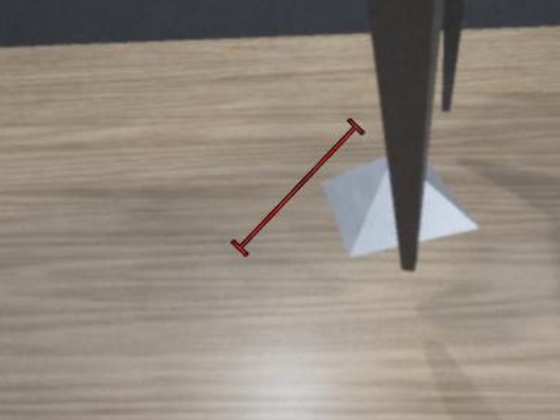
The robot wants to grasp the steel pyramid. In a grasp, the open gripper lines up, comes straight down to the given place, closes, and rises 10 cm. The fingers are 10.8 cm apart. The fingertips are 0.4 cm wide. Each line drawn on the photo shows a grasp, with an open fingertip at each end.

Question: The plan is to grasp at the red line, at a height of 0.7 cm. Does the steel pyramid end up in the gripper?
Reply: No
